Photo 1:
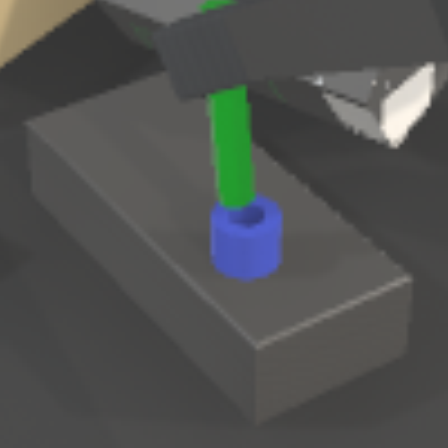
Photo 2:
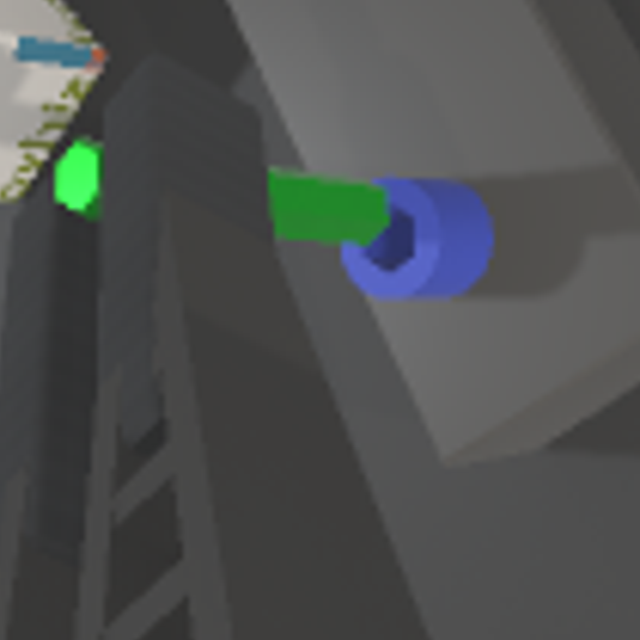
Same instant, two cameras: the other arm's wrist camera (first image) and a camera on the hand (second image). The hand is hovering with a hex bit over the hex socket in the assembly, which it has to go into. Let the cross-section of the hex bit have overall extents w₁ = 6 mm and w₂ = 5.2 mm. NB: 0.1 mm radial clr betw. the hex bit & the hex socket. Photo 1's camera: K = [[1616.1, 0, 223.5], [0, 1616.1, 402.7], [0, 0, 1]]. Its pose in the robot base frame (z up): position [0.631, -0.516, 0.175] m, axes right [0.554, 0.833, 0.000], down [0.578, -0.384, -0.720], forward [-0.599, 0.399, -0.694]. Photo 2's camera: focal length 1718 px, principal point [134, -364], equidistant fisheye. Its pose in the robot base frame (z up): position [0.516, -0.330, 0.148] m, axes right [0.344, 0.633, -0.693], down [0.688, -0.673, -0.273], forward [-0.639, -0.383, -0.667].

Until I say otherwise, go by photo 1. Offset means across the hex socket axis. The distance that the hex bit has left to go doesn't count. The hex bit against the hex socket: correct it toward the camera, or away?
toward the camera
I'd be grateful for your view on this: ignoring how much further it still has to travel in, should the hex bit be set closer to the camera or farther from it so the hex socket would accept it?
closer
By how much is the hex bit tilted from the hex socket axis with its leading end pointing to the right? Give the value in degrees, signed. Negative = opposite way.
4.4
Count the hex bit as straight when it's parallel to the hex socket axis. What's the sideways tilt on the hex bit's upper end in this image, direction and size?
Left, 4.4°
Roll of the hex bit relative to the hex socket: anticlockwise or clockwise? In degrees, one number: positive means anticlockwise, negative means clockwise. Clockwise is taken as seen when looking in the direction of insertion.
10.9
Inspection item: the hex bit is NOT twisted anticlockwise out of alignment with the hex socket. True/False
False
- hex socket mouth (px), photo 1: [246, 215]
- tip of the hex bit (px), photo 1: [235, 199]
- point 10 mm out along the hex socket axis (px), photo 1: [247, 161]
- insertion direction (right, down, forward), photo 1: [0.00, 0.72, 0.69]
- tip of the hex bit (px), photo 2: [367, 212]
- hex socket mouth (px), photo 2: [389, 238]
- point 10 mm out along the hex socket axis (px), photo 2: [318, 236]
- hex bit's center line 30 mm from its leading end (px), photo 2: [104, 180]
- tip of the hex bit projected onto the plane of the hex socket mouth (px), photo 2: [375, 212]
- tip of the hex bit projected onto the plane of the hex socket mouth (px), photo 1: [235, 206]
